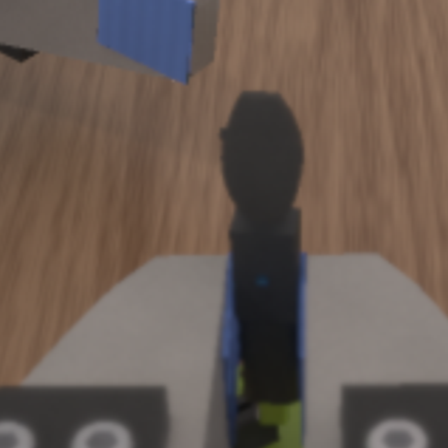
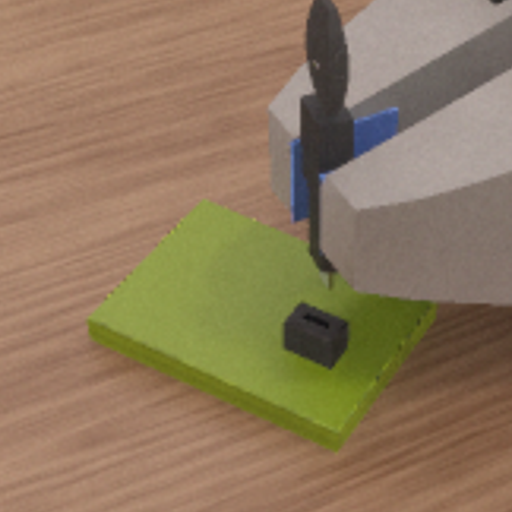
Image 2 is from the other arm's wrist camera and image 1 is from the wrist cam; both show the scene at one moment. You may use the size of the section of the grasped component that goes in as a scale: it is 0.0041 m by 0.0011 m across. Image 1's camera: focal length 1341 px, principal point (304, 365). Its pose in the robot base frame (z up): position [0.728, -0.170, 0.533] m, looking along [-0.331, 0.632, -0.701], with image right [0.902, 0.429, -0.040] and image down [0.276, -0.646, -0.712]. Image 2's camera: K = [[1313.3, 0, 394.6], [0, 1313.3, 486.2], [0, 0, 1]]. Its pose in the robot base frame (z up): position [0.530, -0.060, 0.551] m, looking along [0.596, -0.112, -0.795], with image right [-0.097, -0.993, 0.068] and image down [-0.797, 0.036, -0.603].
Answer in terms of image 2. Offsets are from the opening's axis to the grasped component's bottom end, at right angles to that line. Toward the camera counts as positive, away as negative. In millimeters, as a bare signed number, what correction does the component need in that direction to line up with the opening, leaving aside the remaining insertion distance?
6.0

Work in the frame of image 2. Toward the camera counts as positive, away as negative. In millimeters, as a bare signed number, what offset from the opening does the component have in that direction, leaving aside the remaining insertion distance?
-6.0

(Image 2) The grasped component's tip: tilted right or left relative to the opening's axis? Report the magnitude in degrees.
Right, 1°

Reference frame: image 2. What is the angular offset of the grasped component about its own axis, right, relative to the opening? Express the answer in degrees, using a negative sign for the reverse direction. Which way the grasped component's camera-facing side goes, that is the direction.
-39

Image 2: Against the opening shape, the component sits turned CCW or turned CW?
CW

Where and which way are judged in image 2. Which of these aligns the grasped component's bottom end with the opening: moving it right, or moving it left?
Left
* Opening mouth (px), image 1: (238, 408)
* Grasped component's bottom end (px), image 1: (273, 421)
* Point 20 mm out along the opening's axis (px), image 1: (225, 288)
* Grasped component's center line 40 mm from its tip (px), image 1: (261, 145)
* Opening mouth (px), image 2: (316, 320)
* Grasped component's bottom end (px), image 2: (326, 281)
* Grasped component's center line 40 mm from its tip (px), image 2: (327, 44)
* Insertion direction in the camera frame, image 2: [-0.07, 0.60, 0.80]
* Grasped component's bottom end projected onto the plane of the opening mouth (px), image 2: (326, 291)
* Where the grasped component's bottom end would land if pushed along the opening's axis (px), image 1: (274, 432)
